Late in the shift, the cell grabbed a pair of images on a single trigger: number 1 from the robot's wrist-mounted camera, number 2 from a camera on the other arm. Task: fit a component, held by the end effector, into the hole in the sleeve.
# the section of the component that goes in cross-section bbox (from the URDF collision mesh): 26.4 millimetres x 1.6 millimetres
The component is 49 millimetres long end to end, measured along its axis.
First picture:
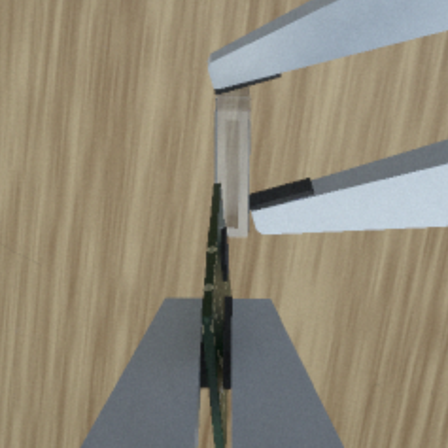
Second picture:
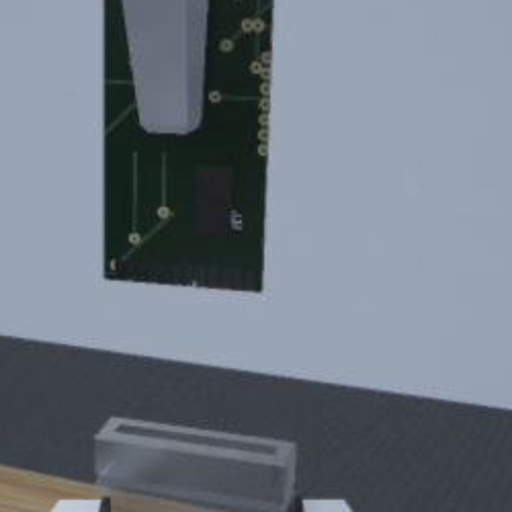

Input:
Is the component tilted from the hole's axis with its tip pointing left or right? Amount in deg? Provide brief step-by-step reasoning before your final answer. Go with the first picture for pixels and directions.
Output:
Tip at (222, 240)
30 mm back along its center line: (217, 321)
If it were straight, that would be at (219, 323)
The difference has a component of 1.9 px left
At about 5.56 px/mm, that's 1.9 / 5.56 = 0.3 mm
Its tail end leans asin(0.3 / 30) = 1° that way, so its tip points right
=> right, 1 degree
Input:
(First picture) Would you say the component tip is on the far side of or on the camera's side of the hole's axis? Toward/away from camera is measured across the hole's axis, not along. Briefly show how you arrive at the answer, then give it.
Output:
The first picture: tip at (222, 240), hole at (232, 174)
The second picture: tip at (182, 285), hole at (194, 439)
Let g be the gap along the axis, d the offset away from the first picture's camera, and s the offset to the right in the first picture
s ≈ -1.7 mm
In the first picture it looks 13.7 mm out along the axis: 0.42 g + 0.91 d + 0.01 s = 13.7
In the second picture it looks 24.7 mm out along the axis: 0.89 g + 0.14 d - 0.43 s = 24.7
Solving: g = 26.5 mm, d = 2.9 mm
=> far side
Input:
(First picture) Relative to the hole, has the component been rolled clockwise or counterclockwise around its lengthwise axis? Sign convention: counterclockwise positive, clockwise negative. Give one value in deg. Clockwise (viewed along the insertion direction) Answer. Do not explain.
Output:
5
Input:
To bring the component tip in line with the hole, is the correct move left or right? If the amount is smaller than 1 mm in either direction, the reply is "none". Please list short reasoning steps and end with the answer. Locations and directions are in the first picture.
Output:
Tip at (222, 240), hole at (232, 174)
Gap along the axis ≈ 26.3 mm
Pushed straight in, it lands at (224, 185)
Its miss has a component of 7.2 px left
Scale that way ≈ 4.19 px/mm
Offset = 7.2 / 4.19 = 1.7 mm
=> right
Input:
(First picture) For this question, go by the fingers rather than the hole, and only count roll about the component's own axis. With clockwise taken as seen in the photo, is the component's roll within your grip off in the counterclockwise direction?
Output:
Yes
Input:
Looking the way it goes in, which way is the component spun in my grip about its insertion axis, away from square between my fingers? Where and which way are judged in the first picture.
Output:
Counterclockwise
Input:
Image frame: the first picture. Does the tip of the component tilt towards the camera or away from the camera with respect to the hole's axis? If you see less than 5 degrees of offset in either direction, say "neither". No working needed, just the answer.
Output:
neither
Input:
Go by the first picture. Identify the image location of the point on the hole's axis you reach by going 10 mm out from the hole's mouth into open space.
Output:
(231, 193)
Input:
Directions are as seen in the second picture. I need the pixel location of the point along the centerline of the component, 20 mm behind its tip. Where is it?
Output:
(184, 165)
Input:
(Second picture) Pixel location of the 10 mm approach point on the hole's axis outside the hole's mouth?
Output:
(195, 383)
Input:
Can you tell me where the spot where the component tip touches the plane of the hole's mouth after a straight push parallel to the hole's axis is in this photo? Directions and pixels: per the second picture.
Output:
(181, 432)
